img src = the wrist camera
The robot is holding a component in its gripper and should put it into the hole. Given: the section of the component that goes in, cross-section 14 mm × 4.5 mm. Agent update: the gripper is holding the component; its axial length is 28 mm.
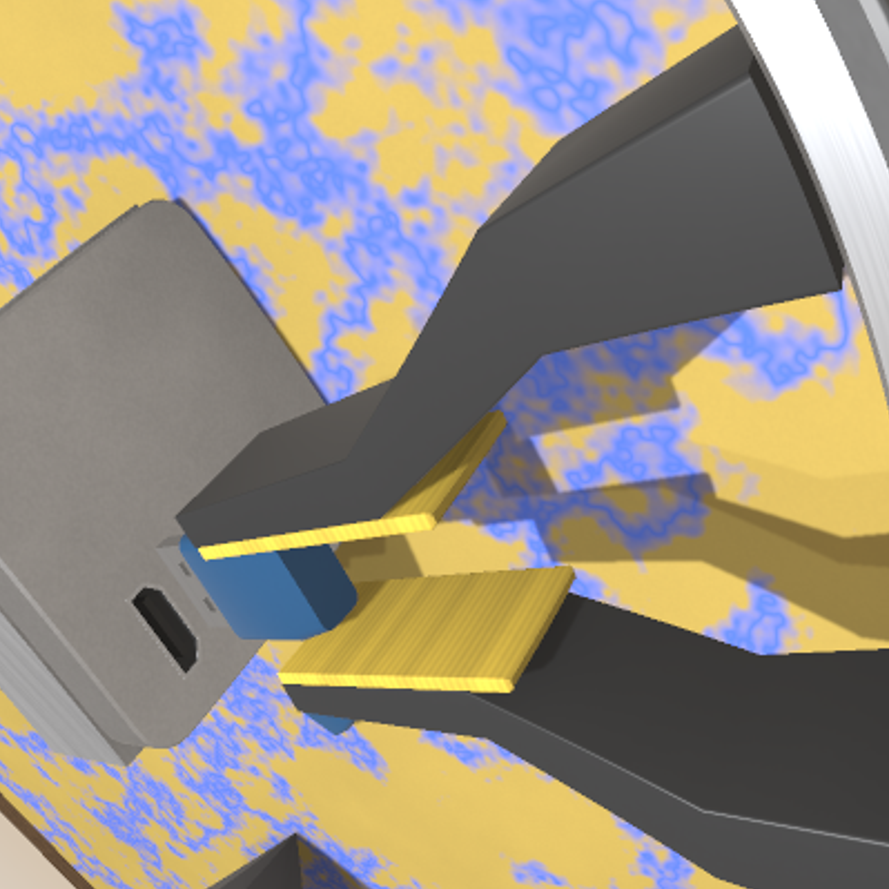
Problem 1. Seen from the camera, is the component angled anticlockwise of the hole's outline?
No
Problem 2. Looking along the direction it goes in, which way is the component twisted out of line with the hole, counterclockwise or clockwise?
It's twisted 2.6° clockwise out of line.
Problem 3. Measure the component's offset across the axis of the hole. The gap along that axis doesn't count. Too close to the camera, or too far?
Too close.
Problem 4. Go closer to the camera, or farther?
Farther.
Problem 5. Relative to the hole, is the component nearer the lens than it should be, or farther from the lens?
Nearer
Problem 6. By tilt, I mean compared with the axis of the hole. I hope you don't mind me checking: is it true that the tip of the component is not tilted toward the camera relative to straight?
Yes
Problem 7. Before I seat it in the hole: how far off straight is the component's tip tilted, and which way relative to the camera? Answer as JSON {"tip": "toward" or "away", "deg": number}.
{"tip": "away", "deg": 5.3}
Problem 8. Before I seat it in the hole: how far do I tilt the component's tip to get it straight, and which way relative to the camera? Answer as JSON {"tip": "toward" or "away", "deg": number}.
{"tip": "toward", "deg": 5.3}
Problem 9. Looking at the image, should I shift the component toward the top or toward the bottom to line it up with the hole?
Shift it toward the bottom of the image.
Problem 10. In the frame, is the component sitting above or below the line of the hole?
Above
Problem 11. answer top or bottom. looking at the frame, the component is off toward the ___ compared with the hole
top
